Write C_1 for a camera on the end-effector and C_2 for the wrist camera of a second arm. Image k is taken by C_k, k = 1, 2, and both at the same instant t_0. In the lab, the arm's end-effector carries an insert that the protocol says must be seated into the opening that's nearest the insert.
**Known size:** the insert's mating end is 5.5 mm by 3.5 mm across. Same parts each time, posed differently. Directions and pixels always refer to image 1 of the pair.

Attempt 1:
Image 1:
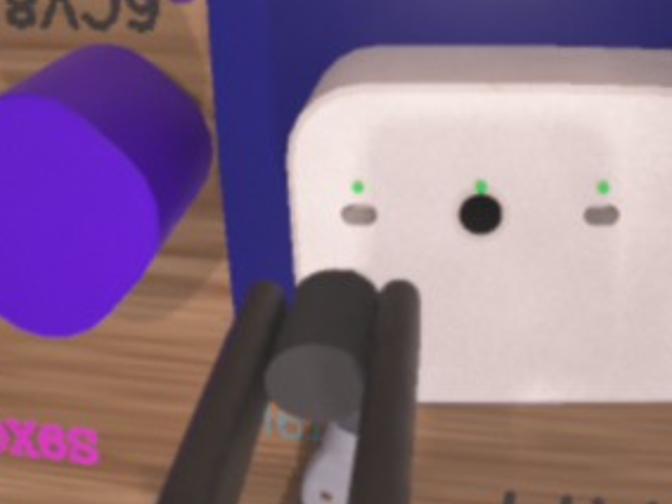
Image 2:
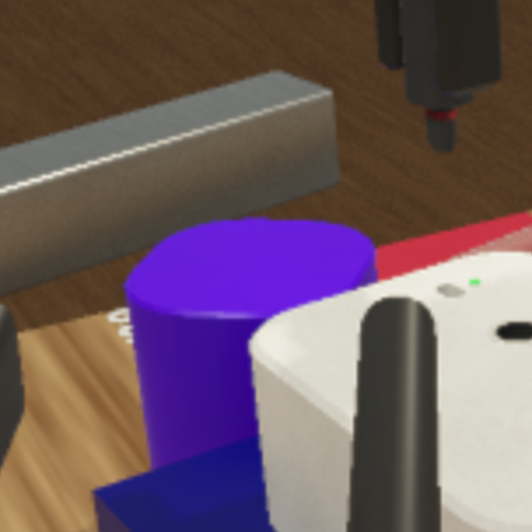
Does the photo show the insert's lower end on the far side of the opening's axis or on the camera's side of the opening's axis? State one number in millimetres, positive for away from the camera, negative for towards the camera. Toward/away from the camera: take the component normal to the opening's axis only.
0.0
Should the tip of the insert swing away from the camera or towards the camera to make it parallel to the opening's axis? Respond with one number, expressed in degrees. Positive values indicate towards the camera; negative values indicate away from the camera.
0.0
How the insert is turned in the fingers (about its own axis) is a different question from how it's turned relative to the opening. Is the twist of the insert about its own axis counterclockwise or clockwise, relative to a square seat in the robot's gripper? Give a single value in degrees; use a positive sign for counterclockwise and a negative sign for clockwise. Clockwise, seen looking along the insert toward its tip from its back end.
0.0
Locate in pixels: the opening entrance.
(359, 214)

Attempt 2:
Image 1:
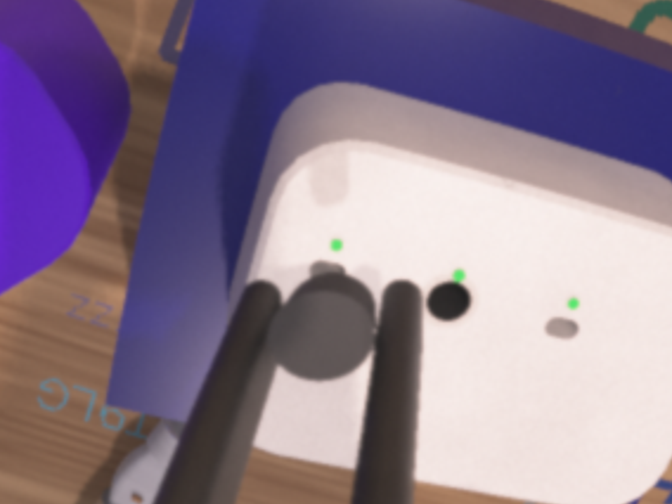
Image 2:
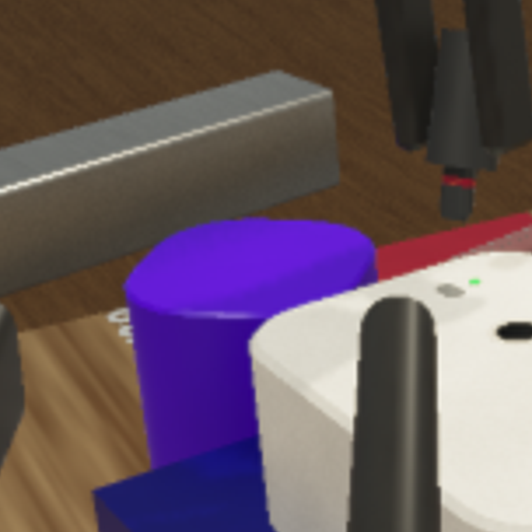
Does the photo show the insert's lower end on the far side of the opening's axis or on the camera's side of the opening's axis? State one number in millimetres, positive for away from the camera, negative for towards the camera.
-1.3
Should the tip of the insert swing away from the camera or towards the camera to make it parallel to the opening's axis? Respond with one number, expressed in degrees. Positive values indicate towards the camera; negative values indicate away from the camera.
21.1
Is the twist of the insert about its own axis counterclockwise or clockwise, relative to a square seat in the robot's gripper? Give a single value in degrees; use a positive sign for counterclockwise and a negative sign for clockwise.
6.6
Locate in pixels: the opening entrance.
(327, 272)
